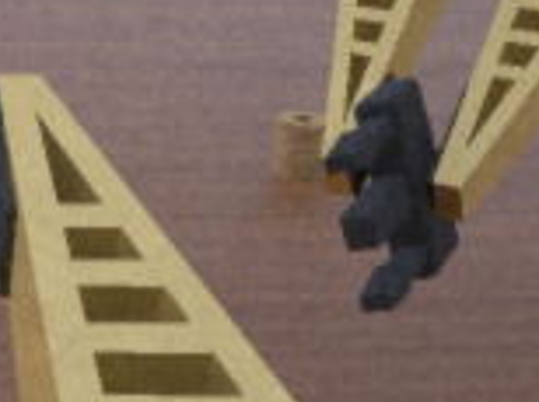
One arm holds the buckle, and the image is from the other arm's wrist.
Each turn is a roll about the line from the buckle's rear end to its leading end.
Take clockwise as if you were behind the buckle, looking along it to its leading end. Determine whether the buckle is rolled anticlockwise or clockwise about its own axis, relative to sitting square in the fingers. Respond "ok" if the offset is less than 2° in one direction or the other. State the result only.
Clockwise
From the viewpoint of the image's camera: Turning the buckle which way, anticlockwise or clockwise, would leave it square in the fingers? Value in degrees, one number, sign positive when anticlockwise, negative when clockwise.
-20
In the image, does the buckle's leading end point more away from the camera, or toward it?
Toward
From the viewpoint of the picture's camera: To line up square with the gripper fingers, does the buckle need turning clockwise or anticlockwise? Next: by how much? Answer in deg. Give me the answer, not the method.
Clockwise, 20°
